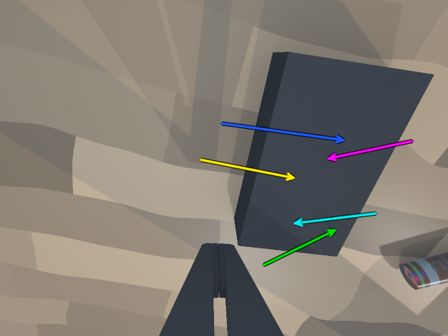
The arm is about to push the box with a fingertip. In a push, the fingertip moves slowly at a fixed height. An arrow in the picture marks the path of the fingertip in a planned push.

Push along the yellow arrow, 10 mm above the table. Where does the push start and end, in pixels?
From (201, 159) to (293, 177)

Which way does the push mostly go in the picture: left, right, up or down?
right

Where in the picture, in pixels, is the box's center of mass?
(308, 164)

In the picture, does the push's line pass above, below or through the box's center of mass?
Below it

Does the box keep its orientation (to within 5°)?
No
